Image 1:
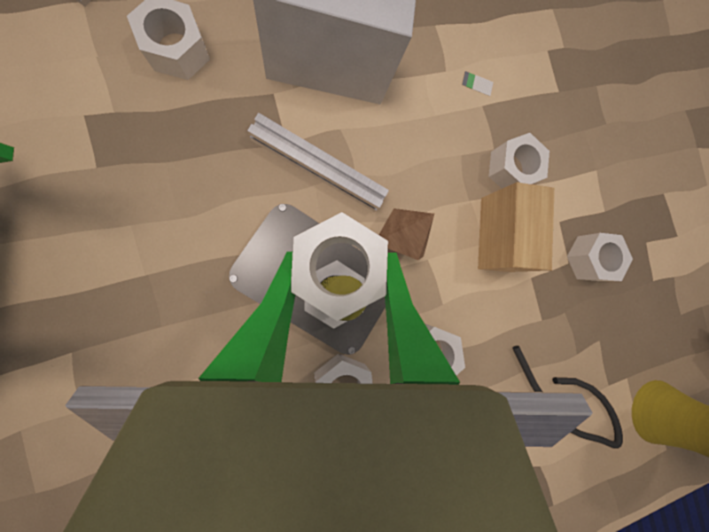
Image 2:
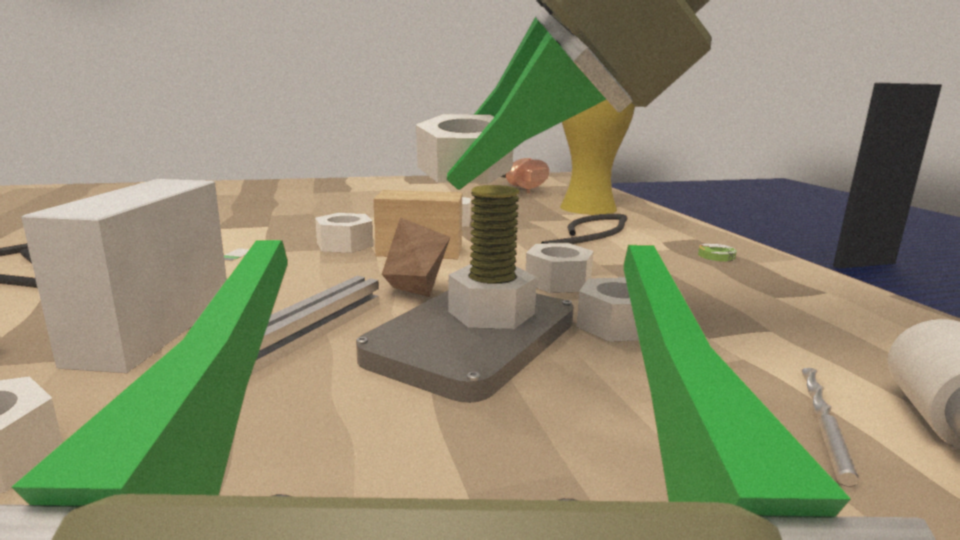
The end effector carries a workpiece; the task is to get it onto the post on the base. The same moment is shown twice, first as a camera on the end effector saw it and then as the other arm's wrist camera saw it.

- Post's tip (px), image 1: (345, 298)
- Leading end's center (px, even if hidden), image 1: (341, 268)
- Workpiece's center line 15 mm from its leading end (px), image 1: (340, 266)
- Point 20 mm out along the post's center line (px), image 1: (352, 301)
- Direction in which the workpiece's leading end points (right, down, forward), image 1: [0.00, 0.06, 1.00]
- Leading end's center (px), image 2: (465, 168)
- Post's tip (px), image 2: (495, 188)
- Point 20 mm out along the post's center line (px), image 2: (496, 146)
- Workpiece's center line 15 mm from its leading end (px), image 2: (465, 137)
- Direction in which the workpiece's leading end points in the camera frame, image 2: [-0.01, 0.87, 0.49]
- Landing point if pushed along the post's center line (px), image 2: (464, 189)
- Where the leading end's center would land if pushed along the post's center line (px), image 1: (339, 269)
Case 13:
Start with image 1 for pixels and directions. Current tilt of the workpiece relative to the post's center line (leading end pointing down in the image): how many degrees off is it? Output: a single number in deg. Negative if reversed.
1
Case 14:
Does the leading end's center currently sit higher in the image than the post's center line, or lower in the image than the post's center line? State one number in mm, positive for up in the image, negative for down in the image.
14.7
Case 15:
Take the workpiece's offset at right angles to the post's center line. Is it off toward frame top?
Yes
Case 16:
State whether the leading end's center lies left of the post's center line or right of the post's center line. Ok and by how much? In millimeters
3.4 mm left
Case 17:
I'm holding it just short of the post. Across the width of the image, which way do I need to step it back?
To the right.
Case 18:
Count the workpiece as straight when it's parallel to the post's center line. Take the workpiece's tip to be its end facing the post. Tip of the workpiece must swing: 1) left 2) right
1
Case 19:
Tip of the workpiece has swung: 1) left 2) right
2
